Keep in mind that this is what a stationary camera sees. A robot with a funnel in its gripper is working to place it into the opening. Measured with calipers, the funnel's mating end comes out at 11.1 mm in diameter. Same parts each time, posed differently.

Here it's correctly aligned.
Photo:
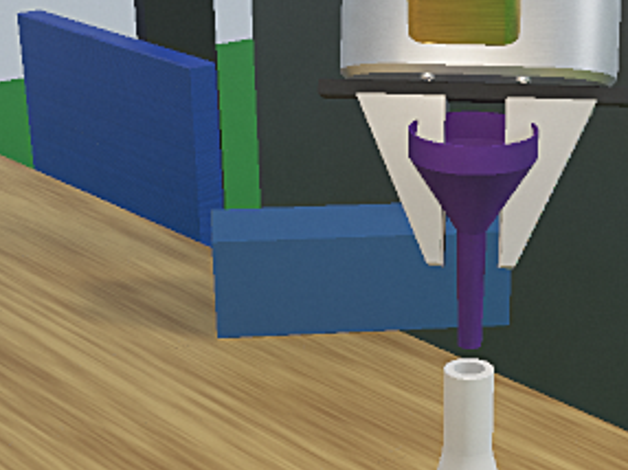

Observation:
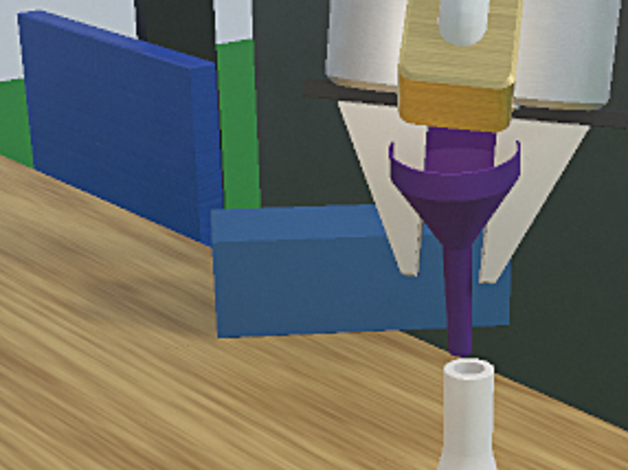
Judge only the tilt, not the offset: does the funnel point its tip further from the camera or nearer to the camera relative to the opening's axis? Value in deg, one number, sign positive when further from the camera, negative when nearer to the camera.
7
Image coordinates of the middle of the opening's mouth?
[469, 368]
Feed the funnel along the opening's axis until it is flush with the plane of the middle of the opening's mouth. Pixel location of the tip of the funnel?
[460, 365]

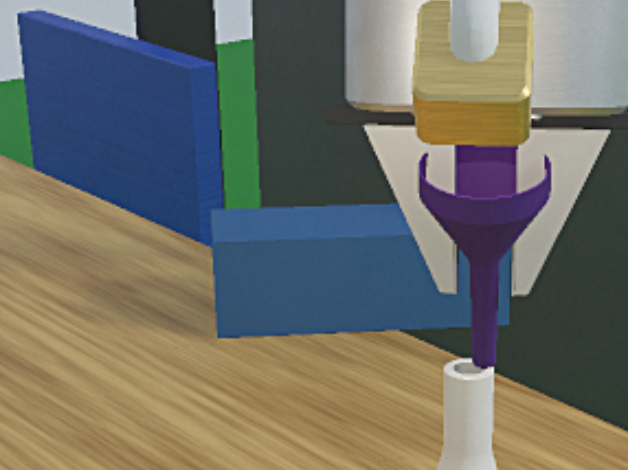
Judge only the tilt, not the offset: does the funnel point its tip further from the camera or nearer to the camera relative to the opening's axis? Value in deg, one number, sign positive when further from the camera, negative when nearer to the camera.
11
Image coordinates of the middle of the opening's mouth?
[469, 368]
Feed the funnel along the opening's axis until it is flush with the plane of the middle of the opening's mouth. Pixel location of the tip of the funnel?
[484, 368]

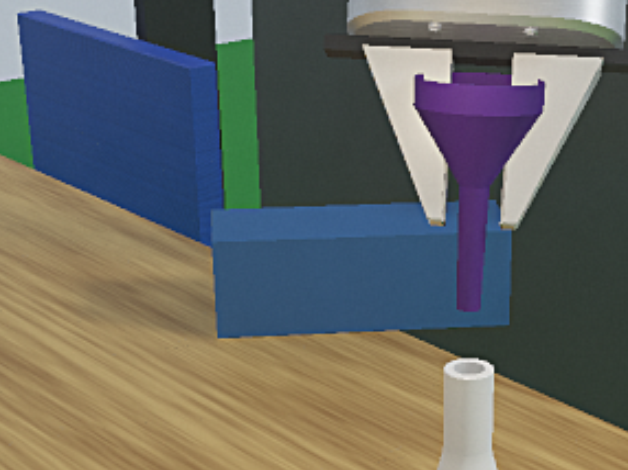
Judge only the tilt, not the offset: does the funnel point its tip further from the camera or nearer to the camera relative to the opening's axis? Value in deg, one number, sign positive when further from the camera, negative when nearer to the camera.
-8
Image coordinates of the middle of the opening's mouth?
[469, 368]
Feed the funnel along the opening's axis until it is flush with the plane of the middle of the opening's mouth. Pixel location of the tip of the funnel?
[466, 376]

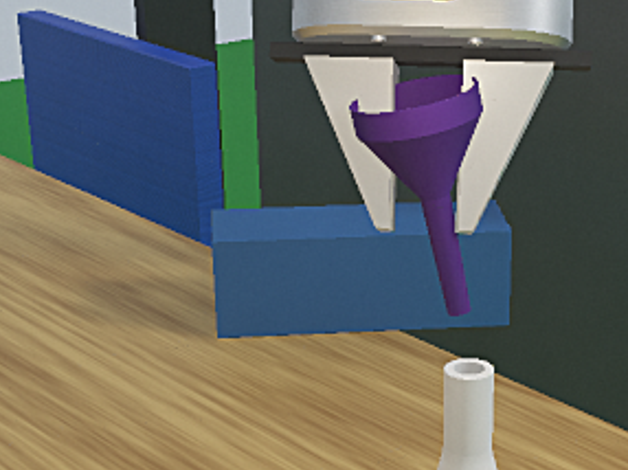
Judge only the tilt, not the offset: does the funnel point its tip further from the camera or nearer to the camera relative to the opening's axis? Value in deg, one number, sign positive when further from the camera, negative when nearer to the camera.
-1
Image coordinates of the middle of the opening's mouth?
[469, 368]
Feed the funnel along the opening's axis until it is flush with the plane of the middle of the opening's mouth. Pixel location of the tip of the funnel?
[458, 368]

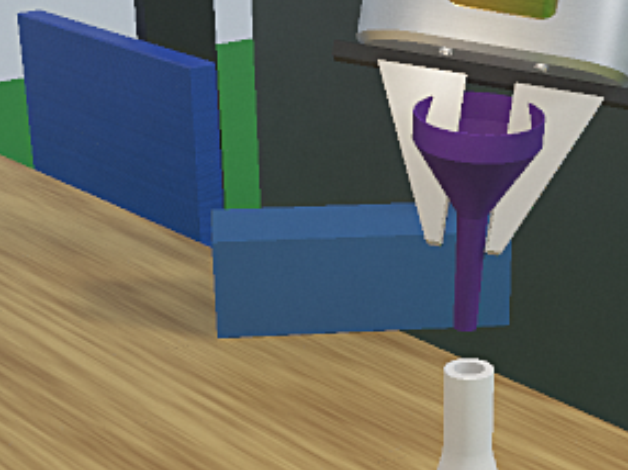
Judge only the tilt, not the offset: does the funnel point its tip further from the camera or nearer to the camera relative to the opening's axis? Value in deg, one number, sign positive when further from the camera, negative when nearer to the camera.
4
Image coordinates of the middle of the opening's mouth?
[469, 368]
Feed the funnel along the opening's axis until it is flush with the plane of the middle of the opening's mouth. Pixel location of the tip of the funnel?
[464, 368]
